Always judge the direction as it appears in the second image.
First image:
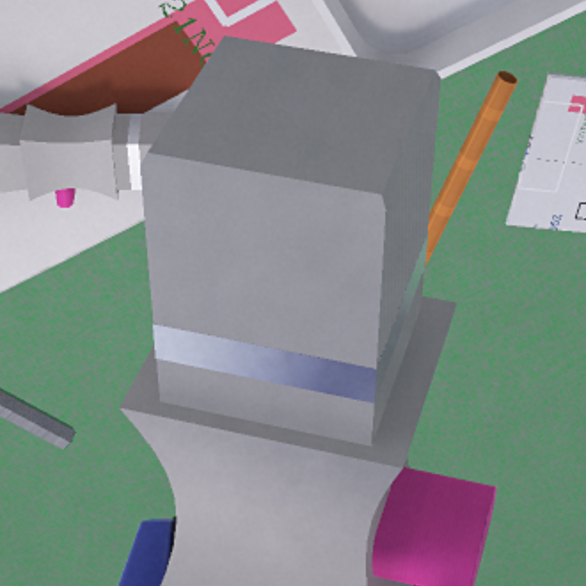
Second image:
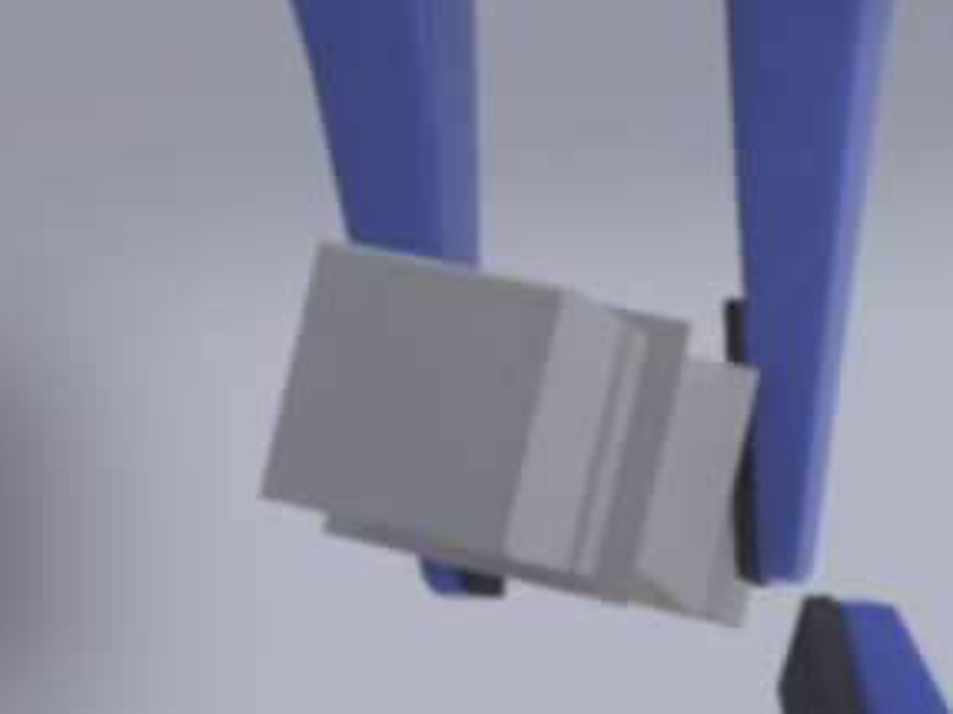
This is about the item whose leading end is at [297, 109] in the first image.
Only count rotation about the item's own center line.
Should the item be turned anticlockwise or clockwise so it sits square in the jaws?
Anticlockwise
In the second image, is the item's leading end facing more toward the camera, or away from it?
Toward
